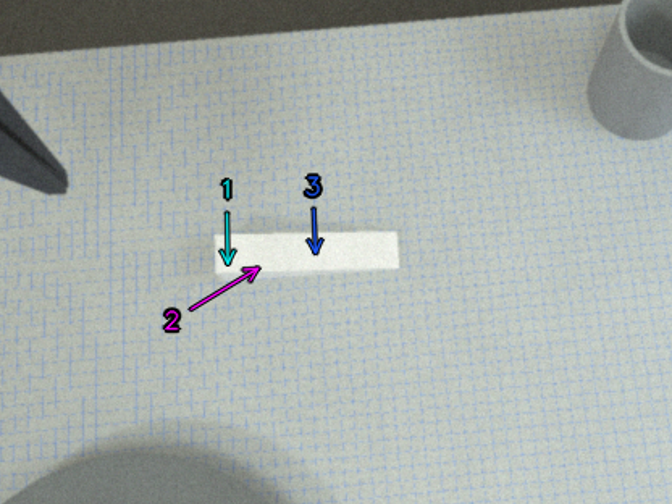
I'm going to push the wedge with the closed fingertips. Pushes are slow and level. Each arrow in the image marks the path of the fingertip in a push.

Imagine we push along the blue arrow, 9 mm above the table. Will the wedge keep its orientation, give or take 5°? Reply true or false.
false
